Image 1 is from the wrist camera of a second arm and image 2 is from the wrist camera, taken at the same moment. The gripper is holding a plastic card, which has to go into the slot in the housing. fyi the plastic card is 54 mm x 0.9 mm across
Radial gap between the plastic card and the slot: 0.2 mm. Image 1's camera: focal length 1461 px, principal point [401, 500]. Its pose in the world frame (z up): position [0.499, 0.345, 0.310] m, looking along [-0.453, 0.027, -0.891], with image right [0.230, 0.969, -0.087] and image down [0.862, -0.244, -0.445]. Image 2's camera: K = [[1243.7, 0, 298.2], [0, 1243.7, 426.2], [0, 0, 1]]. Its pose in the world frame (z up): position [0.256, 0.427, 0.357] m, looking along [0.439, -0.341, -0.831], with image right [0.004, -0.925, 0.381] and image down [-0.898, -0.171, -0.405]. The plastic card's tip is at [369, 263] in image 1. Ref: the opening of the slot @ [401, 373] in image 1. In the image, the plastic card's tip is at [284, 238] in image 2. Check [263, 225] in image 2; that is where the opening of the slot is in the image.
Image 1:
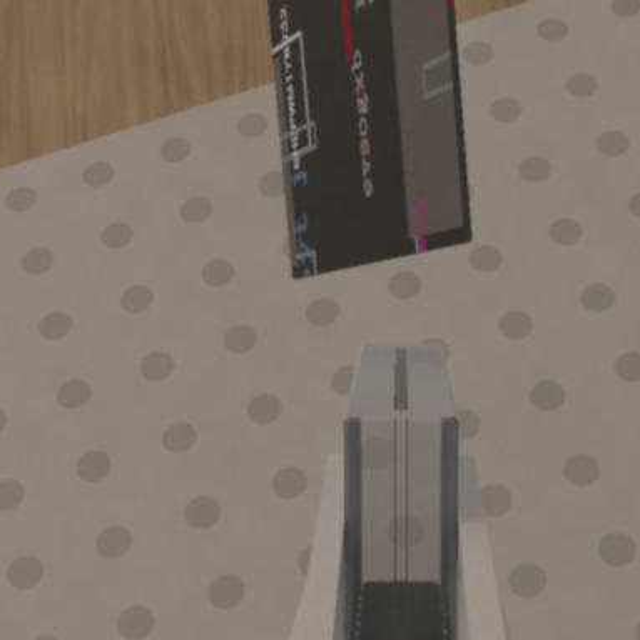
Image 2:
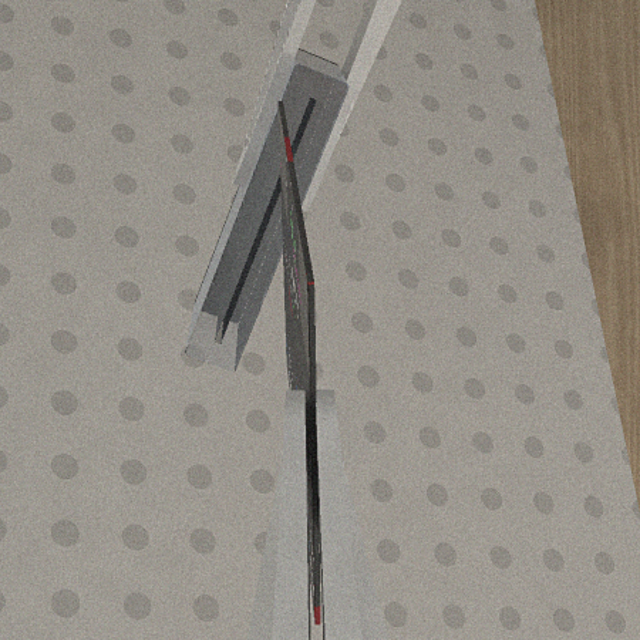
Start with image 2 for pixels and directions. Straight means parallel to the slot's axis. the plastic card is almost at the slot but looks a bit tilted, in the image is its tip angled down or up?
its tip is angled up.
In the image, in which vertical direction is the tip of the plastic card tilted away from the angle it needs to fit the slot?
Up
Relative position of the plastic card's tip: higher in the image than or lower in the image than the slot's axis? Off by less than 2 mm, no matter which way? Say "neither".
neither
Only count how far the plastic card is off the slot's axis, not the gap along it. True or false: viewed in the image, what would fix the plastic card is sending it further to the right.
False
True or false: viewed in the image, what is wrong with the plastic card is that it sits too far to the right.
True
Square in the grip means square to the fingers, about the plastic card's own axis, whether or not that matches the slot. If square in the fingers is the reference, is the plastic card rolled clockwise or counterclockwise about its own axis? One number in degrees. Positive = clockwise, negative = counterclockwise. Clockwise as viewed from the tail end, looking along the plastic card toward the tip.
0.3
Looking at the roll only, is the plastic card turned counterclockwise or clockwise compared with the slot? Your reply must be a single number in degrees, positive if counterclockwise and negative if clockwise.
23.4
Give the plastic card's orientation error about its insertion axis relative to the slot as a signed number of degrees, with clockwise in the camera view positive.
-23.4°
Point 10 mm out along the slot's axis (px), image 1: [401, 291]
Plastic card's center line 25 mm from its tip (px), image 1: [351, 48]
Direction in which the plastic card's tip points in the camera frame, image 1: [0.08, 0.99, 0.11]
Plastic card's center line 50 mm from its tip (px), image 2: [299, 351]
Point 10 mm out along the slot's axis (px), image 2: [263, 236]
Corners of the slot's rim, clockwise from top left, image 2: [308, 101], [315, 104], [222, 340], [216, 338]
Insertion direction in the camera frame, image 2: [-0.02, -0.37, 0.93]
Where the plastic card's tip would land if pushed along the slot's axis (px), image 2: [283, 223]
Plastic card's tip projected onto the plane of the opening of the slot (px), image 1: [370, 375]
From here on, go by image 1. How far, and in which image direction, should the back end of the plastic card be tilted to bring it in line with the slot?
4.6° to the right
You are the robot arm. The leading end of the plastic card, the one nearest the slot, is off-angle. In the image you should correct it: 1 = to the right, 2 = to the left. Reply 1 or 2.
2
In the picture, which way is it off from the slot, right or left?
left
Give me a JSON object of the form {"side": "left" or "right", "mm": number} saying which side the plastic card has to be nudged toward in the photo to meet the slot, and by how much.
{"side": "right", "mm": 3.7}
